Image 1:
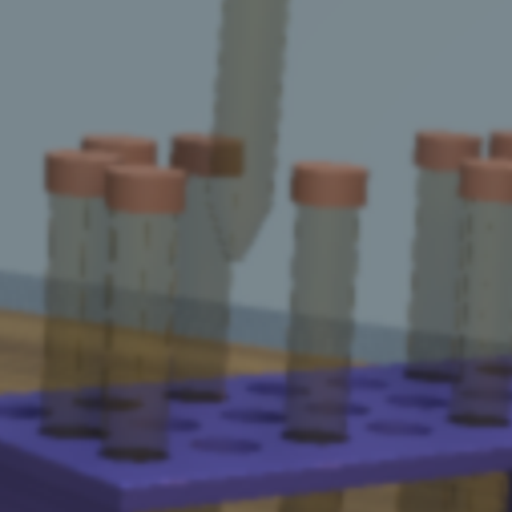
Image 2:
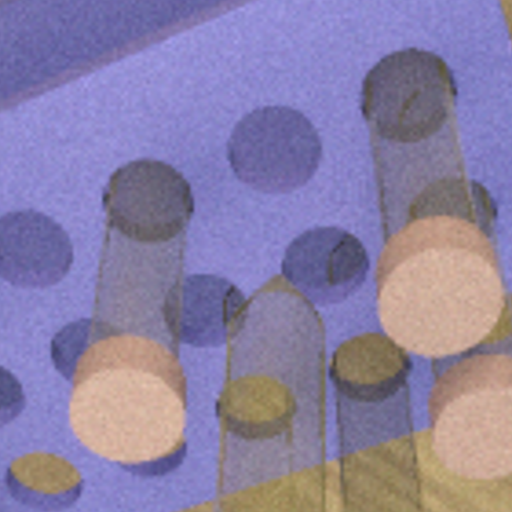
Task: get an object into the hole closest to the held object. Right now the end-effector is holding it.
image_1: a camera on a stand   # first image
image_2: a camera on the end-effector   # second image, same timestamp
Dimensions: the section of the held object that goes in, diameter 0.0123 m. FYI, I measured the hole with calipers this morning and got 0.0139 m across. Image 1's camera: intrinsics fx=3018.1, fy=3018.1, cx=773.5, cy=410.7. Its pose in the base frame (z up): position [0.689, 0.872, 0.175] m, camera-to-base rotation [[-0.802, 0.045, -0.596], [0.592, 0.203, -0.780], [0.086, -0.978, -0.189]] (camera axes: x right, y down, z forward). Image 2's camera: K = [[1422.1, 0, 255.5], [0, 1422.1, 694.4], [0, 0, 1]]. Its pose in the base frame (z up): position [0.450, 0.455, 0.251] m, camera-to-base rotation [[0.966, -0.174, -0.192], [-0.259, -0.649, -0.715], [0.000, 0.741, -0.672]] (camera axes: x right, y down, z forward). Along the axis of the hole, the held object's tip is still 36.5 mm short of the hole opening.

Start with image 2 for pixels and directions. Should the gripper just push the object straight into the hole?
Yes. It's lined up and straight, so slide it straight in.
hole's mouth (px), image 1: (226,445)
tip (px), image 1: (235,259)
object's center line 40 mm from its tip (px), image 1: (252,49)
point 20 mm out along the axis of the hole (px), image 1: (231,343)
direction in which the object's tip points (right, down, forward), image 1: [-0.11, 0.98, 0.16]
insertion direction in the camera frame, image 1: [-0.09, 0.98, 0.19]
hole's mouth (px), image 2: (274,150)
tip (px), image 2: (278,284)
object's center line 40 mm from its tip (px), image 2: (271,482)
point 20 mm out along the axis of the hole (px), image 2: (275,220)
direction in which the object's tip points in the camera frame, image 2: [0.03, -0.75, 0.66]
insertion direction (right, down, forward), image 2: [0.00, -0.74, 0.67]
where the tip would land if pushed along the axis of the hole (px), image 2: (275,150)
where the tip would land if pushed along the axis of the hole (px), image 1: (225,445)
